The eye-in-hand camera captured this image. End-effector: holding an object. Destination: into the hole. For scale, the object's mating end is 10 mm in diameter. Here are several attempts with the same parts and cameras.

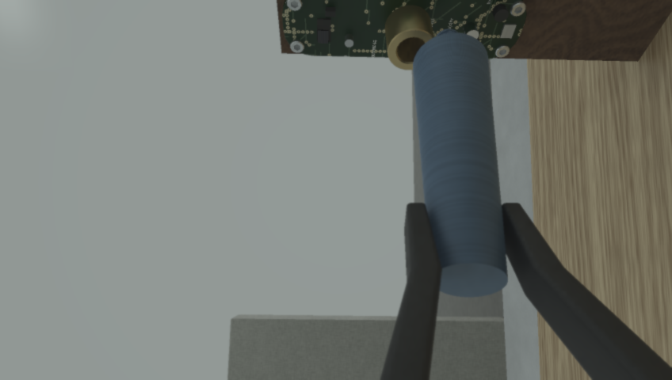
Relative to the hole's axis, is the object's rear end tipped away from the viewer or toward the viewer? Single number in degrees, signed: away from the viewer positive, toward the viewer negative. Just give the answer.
-2.6

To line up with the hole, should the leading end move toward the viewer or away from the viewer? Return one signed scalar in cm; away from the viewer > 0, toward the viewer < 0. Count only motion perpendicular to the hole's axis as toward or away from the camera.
0.08

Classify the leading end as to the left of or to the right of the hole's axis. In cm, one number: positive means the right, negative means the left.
1.38

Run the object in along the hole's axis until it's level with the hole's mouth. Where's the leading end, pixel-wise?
(447, 39)

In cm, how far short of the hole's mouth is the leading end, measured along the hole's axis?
0.06 cm

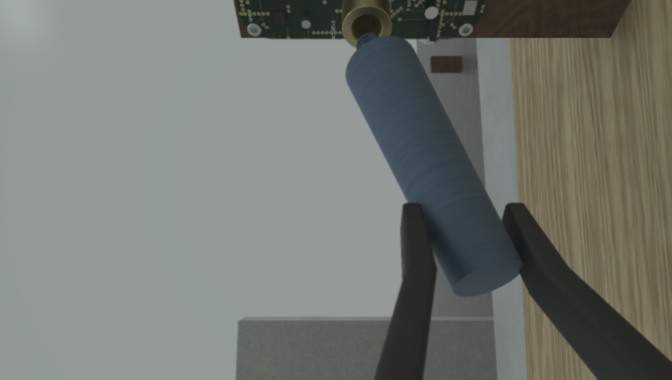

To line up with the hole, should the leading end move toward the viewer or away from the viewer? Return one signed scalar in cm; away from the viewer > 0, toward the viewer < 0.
-0.32

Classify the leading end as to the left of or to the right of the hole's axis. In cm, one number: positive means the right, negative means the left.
0.01

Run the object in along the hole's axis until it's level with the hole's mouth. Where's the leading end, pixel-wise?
(367, 36)

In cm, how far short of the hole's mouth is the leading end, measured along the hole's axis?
0.47 cm

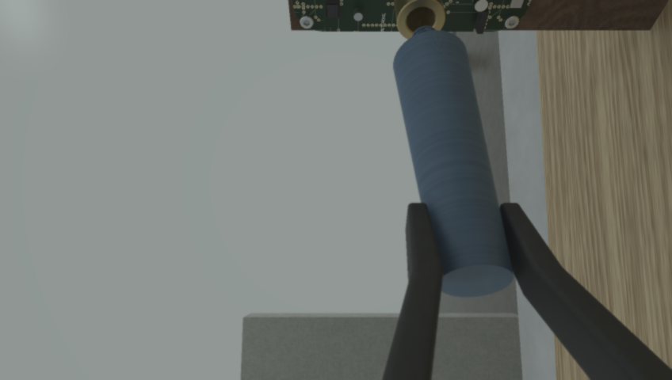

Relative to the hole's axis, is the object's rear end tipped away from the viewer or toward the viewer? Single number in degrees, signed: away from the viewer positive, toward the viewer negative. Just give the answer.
0.0

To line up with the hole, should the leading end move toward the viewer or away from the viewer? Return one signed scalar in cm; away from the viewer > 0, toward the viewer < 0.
-0.06

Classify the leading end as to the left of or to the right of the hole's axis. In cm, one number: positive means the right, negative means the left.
0.01

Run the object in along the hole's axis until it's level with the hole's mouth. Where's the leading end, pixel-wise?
(421, 22)

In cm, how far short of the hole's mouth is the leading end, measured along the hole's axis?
0.98 cm
